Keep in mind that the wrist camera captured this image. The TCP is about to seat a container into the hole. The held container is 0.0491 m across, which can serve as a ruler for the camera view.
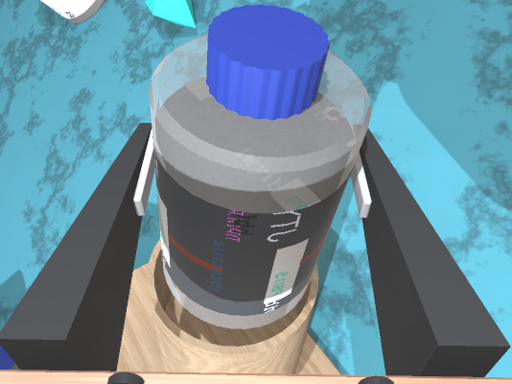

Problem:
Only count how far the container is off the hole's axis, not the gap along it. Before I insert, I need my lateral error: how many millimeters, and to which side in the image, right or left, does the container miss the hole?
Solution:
1 mm, right
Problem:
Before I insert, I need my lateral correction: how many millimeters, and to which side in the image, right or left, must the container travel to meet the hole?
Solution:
1 mm, left
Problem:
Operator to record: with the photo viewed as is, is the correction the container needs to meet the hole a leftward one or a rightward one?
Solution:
Leftward
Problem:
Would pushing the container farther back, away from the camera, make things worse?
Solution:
No
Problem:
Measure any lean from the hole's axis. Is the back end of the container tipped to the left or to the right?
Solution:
right
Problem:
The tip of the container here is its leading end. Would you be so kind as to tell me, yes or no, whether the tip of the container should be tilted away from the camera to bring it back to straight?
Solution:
No
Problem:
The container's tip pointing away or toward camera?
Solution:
away
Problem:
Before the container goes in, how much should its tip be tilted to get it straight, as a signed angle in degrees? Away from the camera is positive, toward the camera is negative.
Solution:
-3°
